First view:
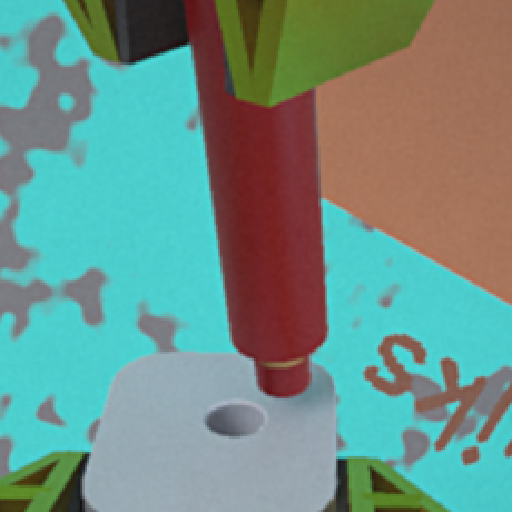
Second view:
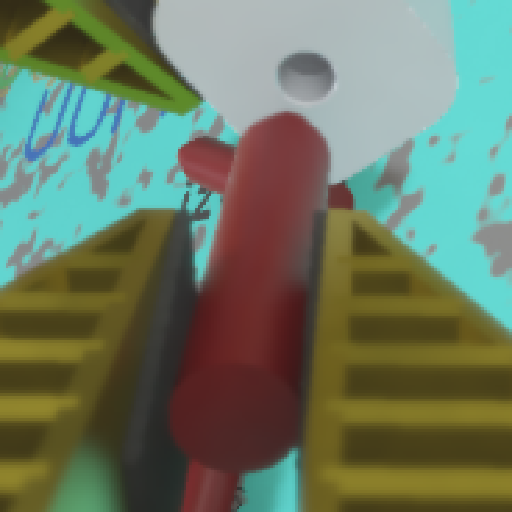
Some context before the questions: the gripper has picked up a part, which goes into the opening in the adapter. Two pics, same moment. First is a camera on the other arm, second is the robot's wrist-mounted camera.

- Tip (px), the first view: (283, 381)
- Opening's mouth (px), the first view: (235, 418)
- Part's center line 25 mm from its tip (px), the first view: (260, 140)
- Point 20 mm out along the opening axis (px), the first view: (229, 222)
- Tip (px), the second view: (287, 134)
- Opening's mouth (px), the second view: (306, 78)
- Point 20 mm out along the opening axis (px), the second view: (296, 190)
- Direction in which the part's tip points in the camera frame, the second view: [0.03, -0.45, 0.89]
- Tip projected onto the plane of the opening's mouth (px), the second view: (289, 122)
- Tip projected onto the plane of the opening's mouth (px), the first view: (283, 402)
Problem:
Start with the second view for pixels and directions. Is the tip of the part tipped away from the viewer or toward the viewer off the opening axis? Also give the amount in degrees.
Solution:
Away, 8°
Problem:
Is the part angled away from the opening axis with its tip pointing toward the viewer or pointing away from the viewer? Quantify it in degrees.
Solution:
Away, 8°
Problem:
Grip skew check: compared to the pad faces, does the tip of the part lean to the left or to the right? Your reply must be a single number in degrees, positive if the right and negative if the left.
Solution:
+1
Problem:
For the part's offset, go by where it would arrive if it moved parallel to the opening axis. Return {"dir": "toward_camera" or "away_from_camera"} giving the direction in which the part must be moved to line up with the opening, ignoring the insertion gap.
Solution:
{"dir": "toward_camera"}
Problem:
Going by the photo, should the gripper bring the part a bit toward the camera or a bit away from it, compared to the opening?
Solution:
A bit toward the camera, 5.2 mm.
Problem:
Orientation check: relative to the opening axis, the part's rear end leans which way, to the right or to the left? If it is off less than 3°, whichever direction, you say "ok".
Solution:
ok
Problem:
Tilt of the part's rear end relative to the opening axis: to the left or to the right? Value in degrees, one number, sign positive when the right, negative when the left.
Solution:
-2
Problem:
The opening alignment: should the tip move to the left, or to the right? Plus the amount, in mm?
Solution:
Right, 1.3 mm
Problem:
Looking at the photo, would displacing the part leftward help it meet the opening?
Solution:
No
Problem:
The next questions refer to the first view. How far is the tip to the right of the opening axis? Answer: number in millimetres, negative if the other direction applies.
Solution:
+4.7
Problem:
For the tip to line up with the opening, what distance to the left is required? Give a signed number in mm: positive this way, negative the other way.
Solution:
+4.7
